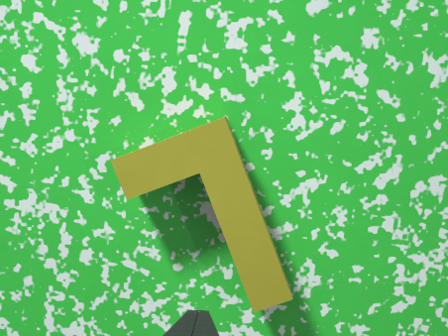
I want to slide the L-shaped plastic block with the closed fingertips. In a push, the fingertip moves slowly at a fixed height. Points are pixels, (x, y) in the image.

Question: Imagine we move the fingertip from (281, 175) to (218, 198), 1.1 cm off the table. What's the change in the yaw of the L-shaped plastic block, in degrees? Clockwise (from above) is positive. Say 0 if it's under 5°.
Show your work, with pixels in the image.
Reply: In the image, it goes mostly left.
The center of mass is at (216, 199).
The push's line passes through the center of mass.
Pushing left, through the center of mass, slides it with almost no turn.
Answer: 0
